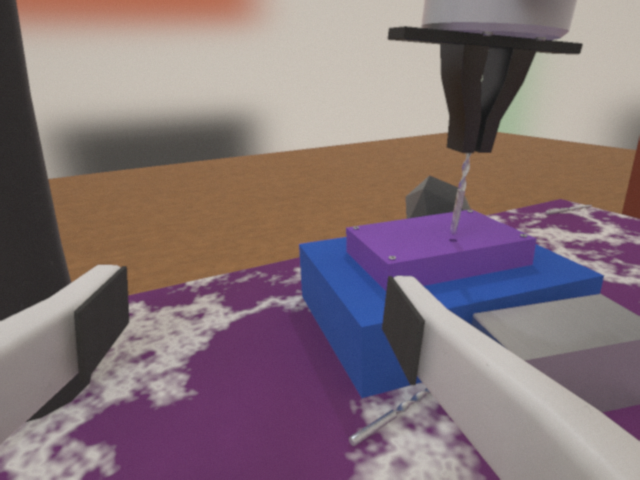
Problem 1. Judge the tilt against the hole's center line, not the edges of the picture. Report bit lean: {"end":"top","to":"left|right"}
{"end":"top","to":"right"}

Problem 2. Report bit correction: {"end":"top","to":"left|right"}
{"end":"top","to":"left"}

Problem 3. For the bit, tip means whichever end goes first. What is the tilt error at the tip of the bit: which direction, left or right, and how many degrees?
Left, 5.6°
